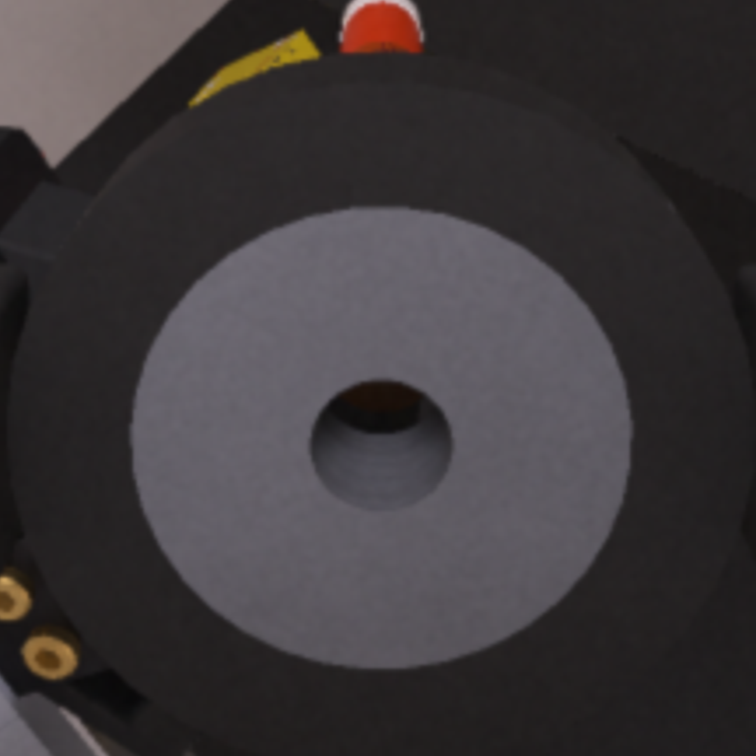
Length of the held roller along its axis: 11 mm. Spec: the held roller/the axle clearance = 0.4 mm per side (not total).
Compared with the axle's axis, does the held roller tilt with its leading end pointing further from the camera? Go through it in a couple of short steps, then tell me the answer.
If it were straight, the held roller would be seen about 32° from end-on
It's seen about 27° from end-on
Its tail end leans 32 - 27 = 5° nearer to the camera, so its leading end points further from the camera
=> yes
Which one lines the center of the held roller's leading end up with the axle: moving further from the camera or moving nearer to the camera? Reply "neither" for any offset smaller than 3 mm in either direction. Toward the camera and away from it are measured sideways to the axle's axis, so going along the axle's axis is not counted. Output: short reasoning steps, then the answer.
Leading end at x=381, y=375, axle at x=381, y=361
Gap along the axis ≈ 2.7 mm
Pushed straight on, it lands at x=381, y=357
Its miss has a component of 4.3 px nearer to the camera
Scale that way ≈ 10.84 px/mm
Offset = 4.3 / 10.84 = 0.4 mm
=> neither
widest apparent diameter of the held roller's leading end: 668 px
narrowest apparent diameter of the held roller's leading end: 620 px
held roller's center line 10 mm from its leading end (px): x=381, y=441
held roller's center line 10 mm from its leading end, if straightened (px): x=381, y=452
